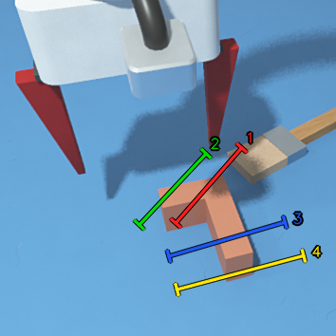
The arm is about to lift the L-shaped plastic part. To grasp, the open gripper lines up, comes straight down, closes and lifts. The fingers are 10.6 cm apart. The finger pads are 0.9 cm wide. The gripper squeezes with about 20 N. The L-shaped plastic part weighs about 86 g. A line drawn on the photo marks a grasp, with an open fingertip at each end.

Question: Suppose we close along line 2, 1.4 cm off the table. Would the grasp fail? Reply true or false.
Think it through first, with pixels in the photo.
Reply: Open fingertips: [139, 224] and [206, 153]
Way in: clear.
The fingers overlap it by 1.9 cm from their tips.
They only catch its edge, so the first finger pushes it aside.
Answer: true
